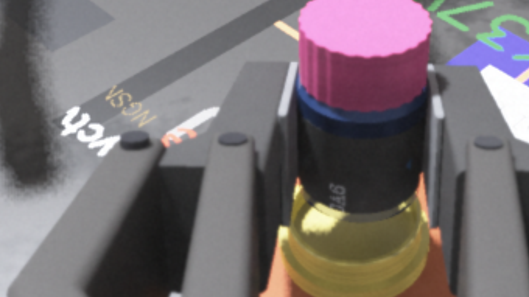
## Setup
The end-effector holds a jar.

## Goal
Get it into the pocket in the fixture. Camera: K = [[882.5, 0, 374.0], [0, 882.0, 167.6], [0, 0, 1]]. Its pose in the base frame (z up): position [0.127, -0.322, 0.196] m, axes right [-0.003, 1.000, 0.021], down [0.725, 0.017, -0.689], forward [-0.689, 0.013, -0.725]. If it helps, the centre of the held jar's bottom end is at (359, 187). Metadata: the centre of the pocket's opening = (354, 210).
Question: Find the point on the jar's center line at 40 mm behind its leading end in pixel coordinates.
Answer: (365, 26)
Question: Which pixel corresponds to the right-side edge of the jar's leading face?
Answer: (409, 189)
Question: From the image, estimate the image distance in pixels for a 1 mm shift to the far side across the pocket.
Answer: 3.4
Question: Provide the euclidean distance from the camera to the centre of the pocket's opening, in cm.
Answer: 19.7 cm
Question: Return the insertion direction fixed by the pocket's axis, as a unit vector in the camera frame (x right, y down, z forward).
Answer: [-0.02, 0.69, 0.72]
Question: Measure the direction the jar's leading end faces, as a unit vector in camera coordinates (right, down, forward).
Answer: [-0.04, 0.77, 0.64]
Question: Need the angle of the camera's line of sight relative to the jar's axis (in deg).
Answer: 49°
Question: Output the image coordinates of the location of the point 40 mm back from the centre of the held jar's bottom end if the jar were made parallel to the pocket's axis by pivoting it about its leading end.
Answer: (360, 40)
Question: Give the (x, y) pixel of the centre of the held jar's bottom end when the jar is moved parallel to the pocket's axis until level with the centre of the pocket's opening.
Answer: (358, 213)
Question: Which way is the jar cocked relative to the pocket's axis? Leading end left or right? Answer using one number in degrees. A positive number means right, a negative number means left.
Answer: -1
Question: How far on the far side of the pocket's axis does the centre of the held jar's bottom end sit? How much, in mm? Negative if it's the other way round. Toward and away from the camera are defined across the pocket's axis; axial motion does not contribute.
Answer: -1
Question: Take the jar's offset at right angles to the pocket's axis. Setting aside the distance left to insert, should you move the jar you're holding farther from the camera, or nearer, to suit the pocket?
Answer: Farther
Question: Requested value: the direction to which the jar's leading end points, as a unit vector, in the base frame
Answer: [0.12, -0.02, -0.99]
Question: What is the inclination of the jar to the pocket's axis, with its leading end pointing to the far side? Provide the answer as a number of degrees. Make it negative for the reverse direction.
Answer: -7
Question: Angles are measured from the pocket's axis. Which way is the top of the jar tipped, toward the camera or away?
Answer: away
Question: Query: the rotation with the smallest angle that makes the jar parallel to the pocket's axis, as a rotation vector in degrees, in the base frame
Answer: [1, 7, 0]
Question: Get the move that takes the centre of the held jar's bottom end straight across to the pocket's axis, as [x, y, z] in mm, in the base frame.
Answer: [-1.0, -0.9, 0.0]
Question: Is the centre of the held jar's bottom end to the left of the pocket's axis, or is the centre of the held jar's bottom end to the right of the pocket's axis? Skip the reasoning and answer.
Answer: right
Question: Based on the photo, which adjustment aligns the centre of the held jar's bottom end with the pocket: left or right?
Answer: left
